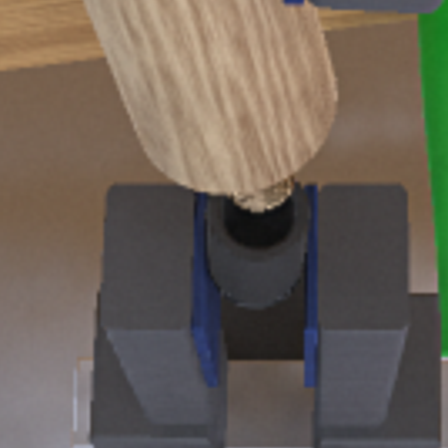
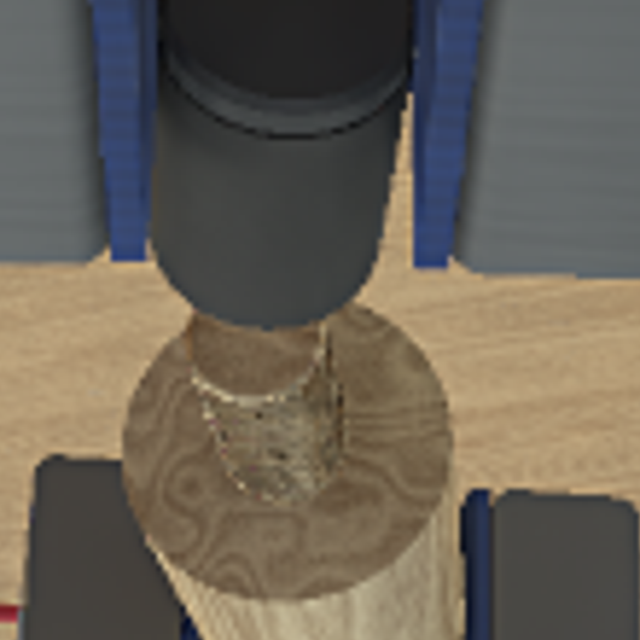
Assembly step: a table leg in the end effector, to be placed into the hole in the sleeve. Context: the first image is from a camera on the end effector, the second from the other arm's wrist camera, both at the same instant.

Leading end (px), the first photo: (260, 178)
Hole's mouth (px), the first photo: (258, 211)
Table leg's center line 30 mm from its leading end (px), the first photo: (221, 59)
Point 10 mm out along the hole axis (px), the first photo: (259, 186)
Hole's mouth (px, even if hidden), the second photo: (265, 233)
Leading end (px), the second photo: (253, 335)
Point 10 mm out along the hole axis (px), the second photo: (256, 313)
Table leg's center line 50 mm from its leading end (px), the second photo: (323, 569)
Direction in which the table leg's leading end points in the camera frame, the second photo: [-0.14, -0.35, -0.92]
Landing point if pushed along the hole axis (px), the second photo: (265, 233)
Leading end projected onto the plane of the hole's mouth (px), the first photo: (258, 211)
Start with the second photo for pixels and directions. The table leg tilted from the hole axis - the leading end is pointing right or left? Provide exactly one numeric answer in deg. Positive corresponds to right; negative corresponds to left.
-9.3
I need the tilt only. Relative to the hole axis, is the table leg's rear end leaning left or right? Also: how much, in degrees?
Right, 9.3 degrees
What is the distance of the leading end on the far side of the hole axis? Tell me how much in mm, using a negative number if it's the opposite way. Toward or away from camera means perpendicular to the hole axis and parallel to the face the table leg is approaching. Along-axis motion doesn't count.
0.0
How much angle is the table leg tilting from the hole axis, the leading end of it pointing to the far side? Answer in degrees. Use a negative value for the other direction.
-7.5
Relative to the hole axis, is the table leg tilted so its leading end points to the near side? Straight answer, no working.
Yes
